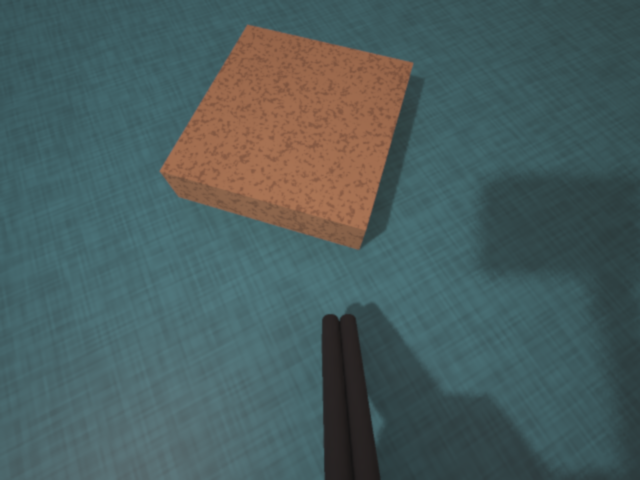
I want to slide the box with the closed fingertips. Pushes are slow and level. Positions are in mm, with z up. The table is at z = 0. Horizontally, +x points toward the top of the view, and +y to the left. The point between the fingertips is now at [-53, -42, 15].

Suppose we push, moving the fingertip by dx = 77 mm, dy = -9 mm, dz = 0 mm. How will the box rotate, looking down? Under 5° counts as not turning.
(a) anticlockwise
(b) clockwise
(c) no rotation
a

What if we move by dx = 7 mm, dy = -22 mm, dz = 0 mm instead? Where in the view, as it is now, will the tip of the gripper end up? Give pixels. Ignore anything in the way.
[389, 315]

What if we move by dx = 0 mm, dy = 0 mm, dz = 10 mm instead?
[340, 328]
